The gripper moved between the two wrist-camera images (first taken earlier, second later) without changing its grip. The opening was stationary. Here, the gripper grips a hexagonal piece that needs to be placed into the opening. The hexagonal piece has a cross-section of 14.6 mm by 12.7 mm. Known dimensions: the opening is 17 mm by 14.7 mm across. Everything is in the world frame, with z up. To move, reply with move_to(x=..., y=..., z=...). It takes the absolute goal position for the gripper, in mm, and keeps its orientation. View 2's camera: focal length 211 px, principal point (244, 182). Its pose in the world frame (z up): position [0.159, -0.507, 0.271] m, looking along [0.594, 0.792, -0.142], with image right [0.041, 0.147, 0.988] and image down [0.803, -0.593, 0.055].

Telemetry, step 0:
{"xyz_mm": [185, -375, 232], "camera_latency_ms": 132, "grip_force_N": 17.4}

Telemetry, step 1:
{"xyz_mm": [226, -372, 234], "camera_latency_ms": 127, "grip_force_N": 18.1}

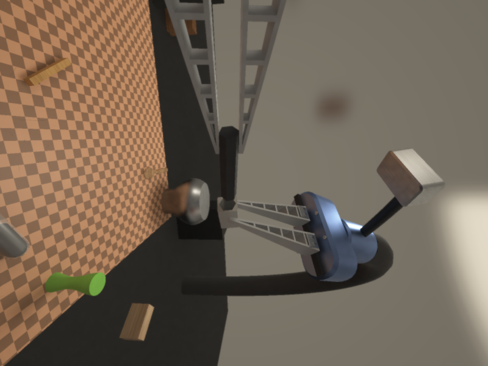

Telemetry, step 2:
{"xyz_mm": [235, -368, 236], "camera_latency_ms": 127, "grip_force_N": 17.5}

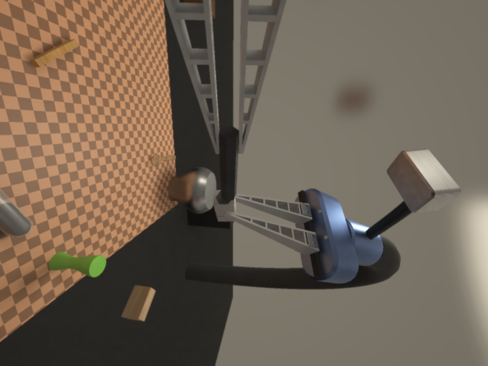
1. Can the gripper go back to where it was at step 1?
move_to(x=226, y=-372, z=234)
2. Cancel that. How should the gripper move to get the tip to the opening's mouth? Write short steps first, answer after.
Now at [235, -368, 236]
Move by [2, -1, -5]
x: 235 + 2 = 237
y: -368 - 1 = -369
z: 236 - 5 = 231
Answer: move_to(x=237, y=-369, z=231)
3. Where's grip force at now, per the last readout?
17.5 N
